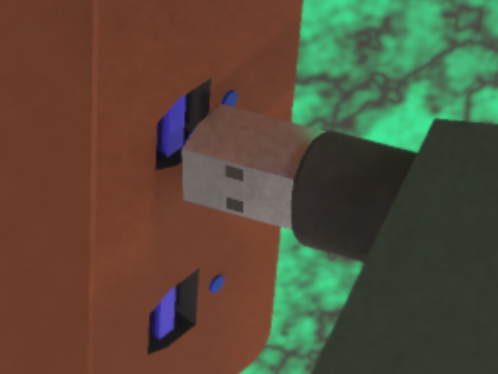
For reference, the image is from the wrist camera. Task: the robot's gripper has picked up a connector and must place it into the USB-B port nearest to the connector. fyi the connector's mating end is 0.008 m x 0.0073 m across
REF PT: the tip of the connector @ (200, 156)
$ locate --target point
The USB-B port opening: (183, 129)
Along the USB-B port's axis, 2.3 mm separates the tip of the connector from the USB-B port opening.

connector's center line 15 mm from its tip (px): (342, 194)
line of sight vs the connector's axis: 64 degrees
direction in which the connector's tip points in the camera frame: [-0.94, -0.23, 0.24]
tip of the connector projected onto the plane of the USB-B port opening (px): (181, 145)
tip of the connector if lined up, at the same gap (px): (202, 139)
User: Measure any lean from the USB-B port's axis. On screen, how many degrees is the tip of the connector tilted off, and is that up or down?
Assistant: 13°, down
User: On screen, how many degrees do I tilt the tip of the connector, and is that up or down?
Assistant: 13°, up
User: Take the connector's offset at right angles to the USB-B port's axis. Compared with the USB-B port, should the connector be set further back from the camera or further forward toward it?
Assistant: Further forward
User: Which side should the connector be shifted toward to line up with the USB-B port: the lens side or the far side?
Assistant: the lens side
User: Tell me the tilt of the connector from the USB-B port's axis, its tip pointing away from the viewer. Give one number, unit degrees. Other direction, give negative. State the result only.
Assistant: -3
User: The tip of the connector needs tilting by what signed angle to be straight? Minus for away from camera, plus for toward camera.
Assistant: -3°
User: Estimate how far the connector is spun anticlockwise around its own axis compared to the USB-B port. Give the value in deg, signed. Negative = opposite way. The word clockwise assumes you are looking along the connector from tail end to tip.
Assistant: -4
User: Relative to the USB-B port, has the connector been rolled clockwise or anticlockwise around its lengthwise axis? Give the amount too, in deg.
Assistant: clockwise, 4 degrees
